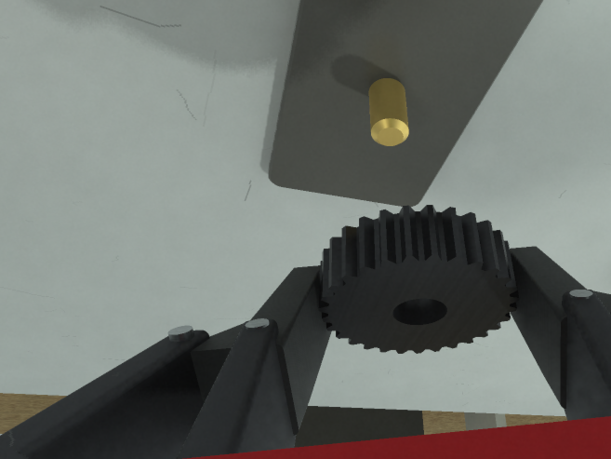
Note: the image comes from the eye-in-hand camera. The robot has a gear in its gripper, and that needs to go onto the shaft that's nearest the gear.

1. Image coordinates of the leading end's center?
[416, 266]
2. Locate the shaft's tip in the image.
[390, 137]
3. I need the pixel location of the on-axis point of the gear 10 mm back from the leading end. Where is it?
[418, 296]
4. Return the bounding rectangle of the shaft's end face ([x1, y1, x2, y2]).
[377, 127, 403, 146]
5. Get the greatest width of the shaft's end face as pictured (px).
26
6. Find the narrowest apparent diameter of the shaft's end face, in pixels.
19
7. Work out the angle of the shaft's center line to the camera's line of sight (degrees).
47
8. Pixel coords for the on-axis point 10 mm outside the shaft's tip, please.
[391, 160]
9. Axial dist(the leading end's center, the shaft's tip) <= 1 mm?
no
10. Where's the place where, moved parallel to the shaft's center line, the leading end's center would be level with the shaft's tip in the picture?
[404, 135]
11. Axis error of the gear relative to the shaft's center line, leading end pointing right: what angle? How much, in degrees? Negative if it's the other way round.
1
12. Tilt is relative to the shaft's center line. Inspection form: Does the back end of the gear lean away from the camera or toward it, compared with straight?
The back end leans 4° toward the camera.
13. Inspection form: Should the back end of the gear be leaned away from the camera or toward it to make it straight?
The back end should be leaned 4° away from the camera.
